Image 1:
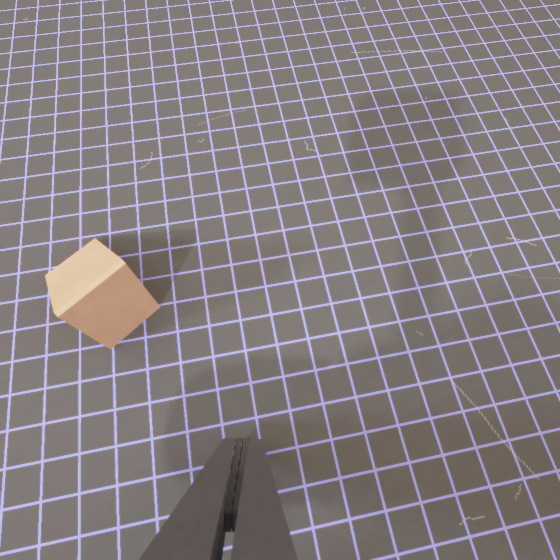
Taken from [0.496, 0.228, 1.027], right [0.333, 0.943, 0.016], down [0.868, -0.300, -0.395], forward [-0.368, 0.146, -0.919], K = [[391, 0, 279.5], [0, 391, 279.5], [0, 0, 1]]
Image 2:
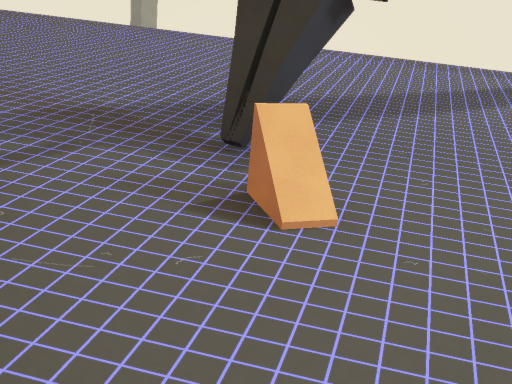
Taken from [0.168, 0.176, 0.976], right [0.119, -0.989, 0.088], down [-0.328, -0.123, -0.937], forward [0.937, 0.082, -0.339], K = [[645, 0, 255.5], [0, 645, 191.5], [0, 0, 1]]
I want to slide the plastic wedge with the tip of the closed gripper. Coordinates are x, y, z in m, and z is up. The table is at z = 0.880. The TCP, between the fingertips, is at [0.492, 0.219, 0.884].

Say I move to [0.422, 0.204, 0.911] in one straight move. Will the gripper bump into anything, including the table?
Yes

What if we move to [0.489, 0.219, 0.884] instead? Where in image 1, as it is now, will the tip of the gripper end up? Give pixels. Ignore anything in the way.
[241, 438]
